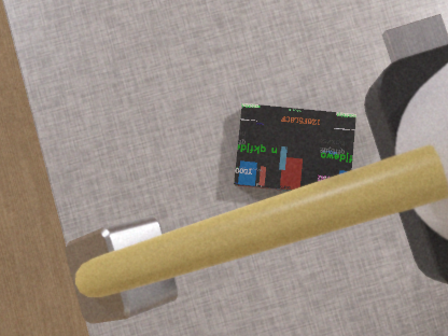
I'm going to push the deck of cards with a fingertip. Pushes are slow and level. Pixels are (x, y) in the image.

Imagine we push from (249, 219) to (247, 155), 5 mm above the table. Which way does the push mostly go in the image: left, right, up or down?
up

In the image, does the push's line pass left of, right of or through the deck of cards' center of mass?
Left of it

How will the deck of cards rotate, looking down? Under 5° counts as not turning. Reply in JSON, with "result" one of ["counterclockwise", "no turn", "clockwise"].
{"result": "clockwise"}
